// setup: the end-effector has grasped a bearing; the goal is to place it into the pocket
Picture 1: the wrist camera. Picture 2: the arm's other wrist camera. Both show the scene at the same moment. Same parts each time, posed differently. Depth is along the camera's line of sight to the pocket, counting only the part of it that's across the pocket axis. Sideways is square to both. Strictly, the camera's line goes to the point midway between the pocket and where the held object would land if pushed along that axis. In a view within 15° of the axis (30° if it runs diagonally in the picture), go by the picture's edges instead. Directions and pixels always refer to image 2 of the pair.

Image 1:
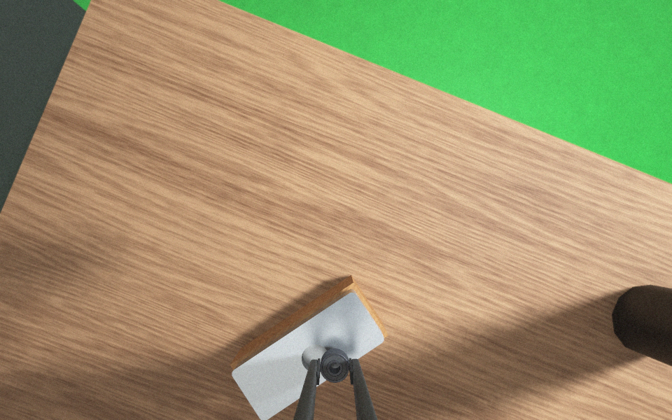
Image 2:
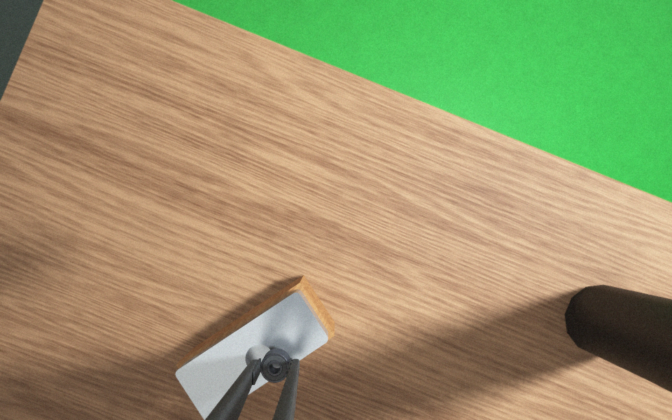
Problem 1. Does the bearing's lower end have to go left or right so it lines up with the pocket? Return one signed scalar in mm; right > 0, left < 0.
-13
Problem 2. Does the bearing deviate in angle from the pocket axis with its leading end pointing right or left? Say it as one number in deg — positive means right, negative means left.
3
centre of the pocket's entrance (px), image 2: [259, 358]

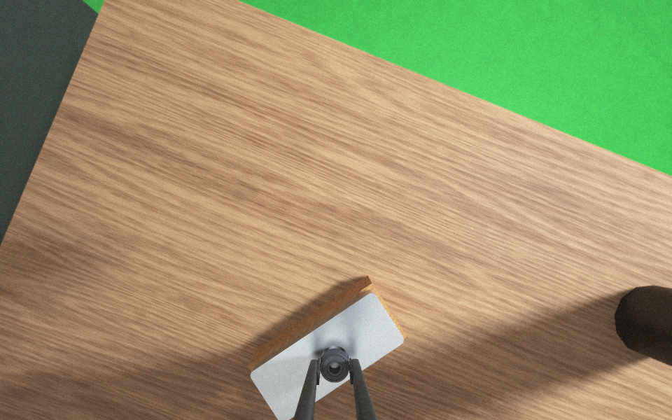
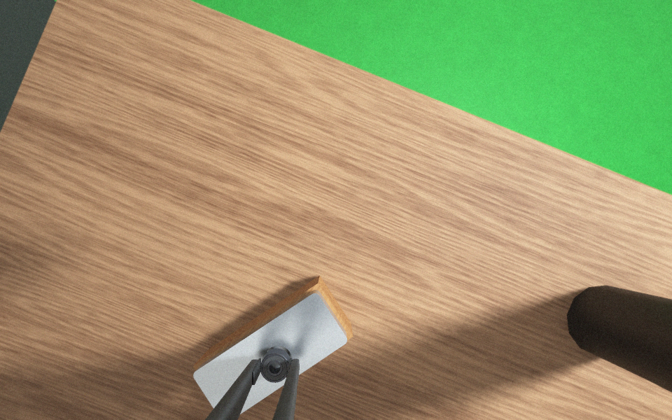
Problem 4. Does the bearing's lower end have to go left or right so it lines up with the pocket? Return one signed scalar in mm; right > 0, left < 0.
0
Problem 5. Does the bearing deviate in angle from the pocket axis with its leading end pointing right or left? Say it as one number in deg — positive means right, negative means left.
0
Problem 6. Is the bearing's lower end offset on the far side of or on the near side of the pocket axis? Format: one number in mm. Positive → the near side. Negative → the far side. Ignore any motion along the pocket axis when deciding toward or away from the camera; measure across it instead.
0
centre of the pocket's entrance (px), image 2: [277, 359]

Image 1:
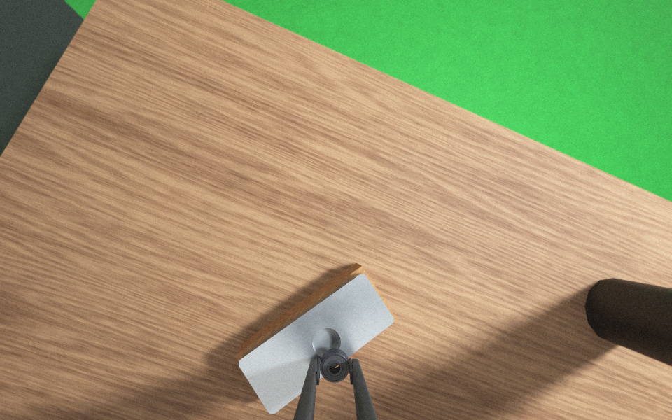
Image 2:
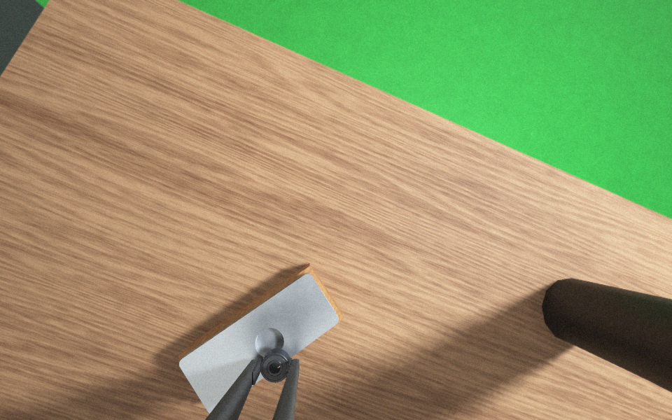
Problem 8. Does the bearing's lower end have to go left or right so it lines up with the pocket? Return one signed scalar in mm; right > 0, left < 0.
-9
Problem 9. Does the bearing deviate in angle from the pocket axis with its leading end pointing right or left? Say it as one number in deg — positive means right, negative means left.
4
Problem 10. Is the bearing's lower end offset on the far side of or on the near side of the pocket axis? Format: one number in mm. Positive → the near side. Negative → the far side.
-11
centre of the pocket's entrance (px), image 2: [269, 342]

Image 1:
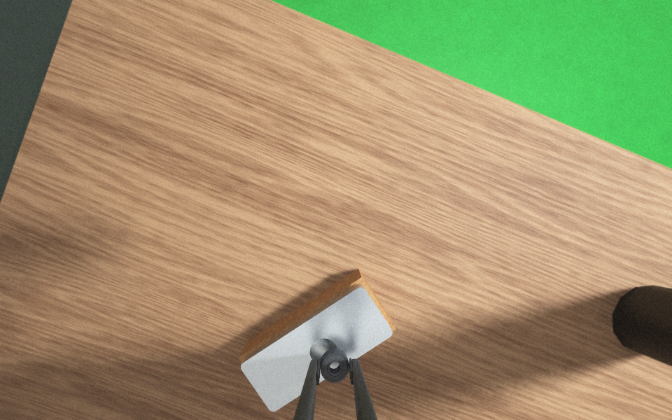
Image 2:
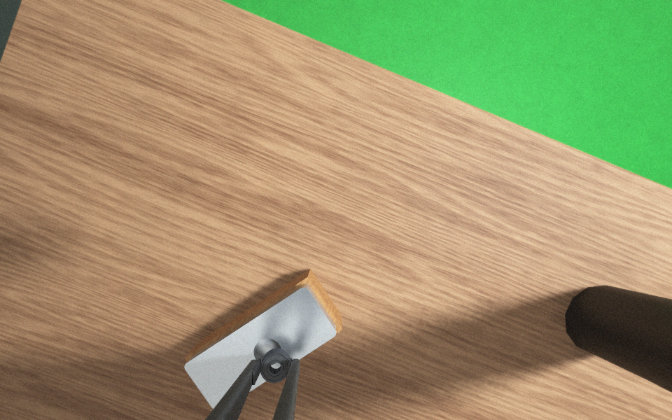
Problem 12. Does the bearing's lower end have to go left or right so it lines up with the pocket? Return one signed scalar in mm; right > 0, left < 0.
-9
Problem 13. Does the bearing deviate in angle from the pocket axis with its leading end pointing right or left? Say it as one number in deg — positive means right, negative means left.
-4
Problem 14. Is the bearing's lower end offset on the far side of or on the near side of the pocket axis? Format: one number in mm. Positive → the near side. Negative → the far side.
-1
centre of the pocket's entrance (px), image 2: [267, 352]

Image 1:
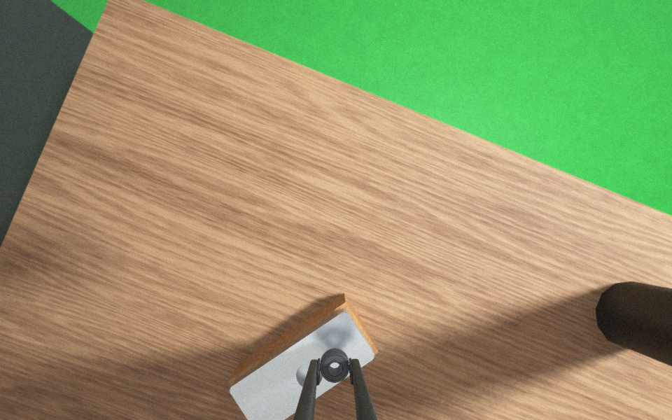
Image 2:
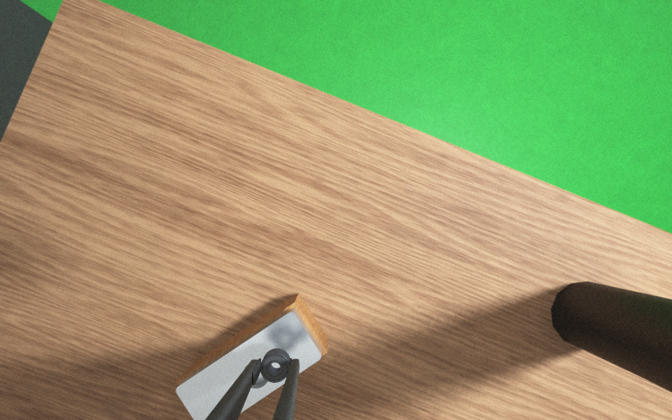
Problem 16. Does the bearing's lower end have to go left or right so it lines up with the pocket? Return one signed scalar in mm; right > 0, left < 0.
-11
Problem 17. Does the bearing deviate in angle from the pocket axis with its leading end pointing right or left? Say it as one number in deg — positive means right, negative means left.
0
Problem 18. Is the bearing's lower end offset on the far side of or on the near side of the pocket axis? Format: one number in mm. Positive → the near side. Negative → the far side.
25
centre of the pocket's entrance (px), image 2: [256, 375]
